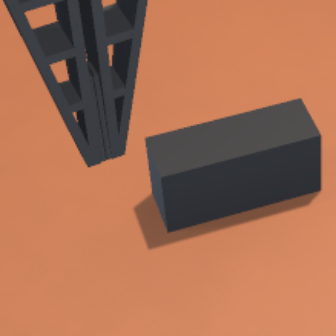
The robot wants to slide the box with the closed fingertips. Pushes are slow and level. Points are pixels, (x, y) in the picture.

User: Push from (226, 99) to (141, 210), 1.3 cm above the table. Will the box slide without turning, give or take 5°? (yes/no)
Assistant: no
